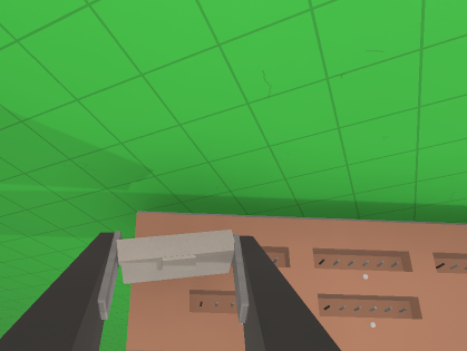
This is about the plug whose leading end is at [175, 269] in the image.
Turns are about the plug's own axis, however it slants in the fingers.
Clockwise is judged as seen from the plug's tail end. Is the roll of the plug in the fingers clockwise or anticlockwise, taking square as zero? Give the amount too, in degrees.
10° anticlockwise
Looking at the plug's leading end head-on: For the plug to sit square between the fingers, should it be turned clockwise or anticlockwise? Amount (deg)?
10° anticlockwise
